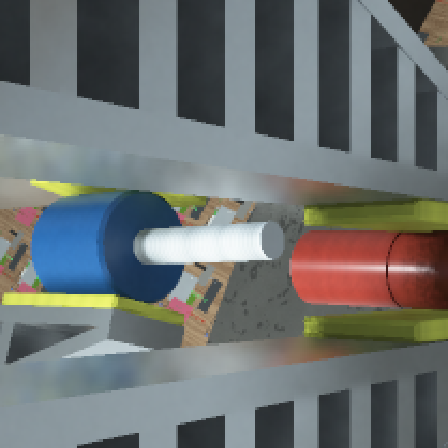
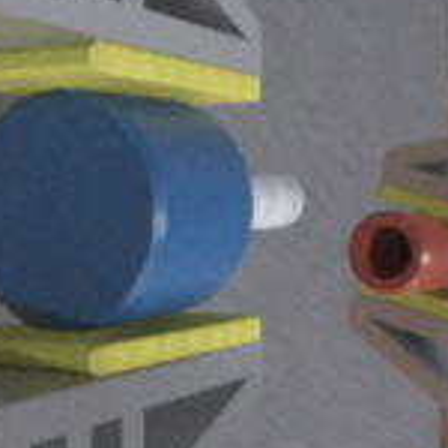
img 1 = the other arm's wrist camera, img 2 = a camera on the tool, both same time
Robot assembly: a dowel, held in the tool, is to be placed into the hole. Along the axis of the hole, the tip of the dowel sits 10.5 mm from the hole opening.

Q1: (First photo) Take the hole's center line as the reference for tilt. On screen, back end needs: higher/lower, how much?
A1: Higher, 3°
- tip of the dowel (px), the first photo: (272, 240)
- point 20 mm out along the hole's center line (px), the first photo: (168, 263)
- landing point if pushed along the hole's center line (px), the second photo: (325, 202)
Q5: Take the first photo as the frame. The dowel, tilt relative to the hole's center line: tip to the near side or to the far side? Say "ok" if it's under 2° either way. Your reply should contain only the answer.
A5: ok
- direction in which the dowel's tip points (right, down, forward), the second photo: [0.50, -0.01, 0.87]
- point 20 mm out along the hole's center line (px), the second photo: (296, 255)
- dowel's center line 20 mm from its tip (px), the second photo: (158, 205)
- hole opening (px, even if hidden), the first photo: (310, 266)
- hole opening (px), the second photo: (386, 252)
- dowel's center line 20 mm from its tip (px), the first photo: (146, 247)
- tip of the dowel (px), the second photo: (278, 199)
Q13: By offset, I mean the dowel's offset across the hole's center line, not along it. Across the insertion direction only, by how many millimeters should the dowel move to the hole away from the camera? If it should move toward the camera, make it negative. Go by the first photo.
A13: -6.8 mm
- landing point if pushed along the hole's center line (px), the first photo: (347, 241)
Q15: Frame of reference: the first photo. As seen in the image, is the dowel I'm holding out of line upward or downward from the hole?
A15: upward
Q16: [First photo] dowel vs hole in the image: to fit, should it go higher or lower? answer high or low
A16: low
